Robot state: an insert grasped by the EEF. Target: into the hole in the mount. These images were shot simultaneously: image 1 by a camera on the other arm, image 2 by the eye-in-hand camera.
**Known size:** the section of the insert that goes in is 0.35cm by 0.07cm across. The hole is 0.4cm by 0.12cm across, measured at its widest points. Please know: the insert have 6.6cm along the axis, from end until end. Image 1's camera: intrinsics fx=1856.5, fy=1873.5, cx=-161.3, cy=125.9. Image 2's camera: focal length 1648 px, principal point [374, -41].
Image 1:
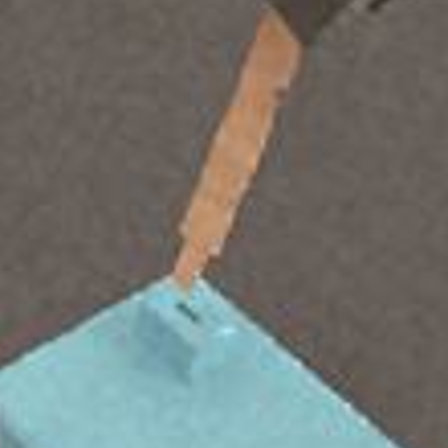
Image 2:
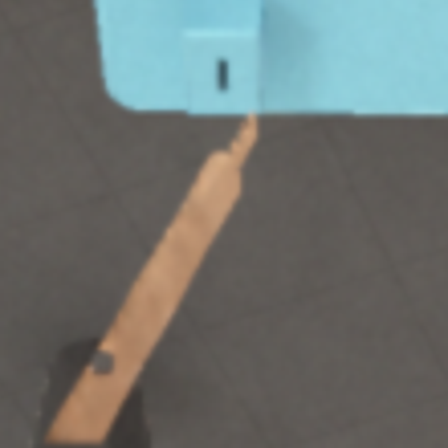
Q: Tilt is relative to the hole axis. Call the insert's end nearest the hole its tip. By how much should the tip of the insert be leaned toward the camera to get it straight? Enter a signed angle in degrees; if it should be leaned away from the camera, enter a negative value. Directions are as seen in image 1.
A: -18°
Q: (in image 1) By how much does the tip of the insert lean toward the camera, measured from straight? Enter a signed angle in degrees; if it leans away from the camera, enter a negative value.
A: 18°
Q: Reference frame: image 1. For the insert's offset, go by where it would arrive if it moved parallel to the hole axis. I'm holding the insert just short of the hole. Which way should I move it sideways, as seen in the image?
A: Right.
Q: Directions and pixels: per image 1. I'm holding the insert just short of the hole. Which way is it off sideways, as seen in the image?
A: Left.
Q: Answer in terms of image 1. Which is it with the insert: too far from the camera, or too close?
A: Too close to the camera, 3.0 mm.
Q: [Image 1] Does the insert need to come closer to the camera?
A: No.
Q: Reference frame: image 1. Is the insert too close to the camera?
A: Yes.
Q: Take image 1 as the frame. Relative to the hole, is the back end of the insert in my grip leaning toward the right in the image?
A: Yes
